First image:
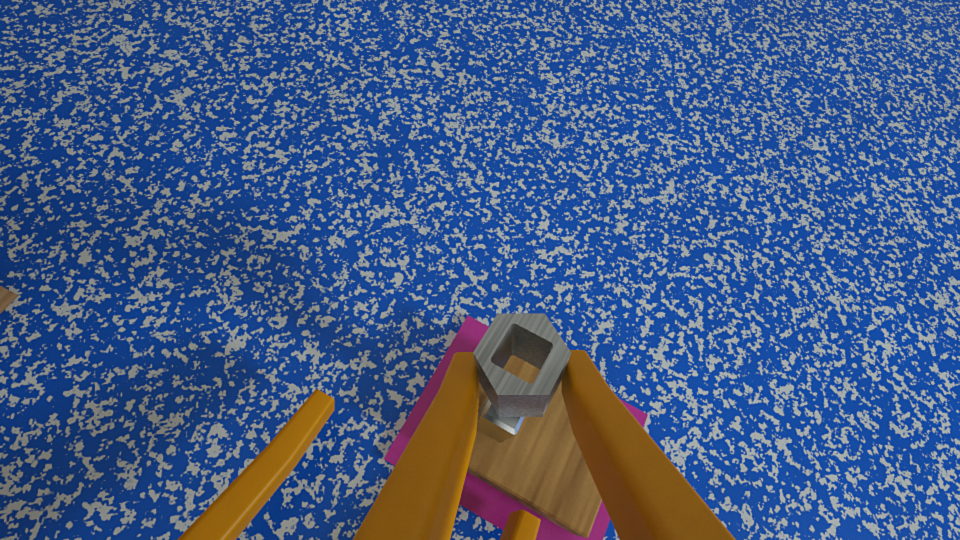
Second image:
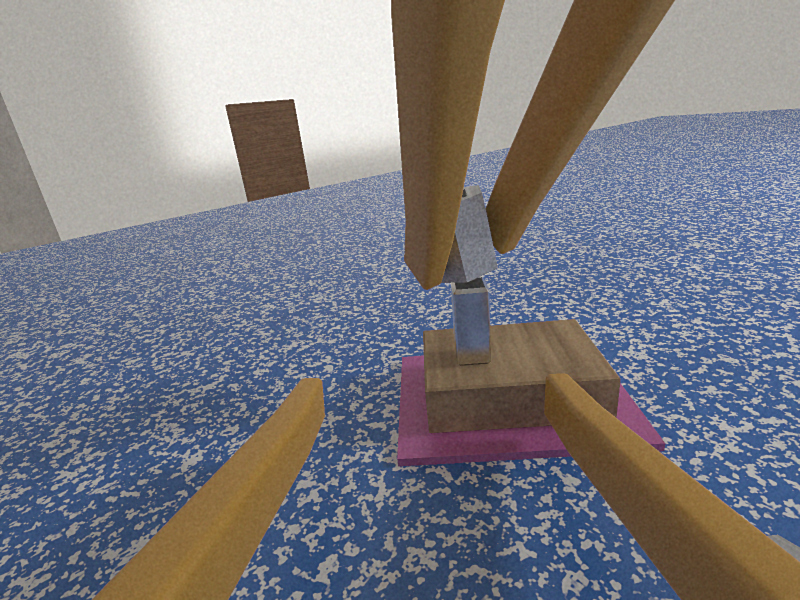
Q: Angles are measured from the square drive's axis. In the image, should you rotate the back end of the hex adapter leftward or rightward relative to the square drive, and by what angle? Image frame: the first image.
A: Rightward, 9.3°

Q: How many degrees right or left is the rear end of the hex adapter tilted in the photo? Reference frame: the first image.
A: 9.3° left.

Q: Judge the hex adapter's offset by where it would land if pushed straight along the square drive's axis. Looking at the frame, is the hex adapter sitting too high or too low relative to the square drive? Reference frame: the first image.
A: Too high

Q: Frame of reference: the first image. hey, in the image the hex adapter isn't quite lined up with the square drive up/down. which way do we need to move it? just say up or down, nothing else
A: down

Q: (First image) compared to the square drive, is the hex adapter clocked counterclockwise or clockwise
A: clockwise

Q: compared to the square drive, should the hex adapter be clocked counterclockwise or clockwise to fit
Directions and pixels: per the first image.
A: counterclockwise

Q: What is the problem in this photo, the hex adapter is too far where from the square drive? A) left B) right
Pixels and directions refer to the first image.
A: B

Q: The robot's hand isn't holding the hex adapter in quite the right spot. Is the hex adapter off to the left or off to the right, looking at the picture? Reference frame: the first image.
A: It's off to the right.

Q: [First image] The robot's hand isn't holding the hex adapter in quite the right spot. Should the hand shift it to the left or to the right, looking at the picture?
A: It should shift it to the left.

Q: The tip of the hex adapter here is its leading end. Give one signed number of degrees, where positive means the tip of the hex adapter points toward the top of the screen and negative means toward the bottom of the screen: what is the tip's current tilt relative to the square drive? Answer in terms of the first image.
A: -3.9

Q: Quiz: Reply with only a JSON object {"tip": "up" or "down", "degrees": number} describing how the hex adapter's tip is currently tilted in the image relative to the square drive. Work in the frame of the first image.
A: {"tip": "down", "degrees": 3.9}
